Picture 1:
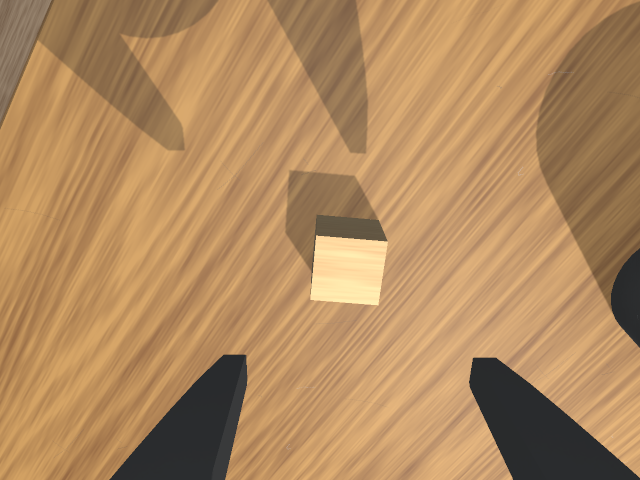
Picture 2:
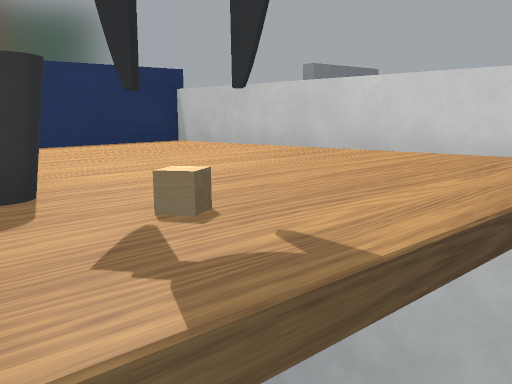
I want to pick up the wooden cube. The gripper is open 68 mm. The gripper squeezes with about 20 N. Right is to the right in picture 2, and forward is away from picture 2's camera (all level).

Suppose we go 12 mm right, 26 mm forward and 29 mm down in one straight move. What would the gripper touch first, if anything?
Nothing
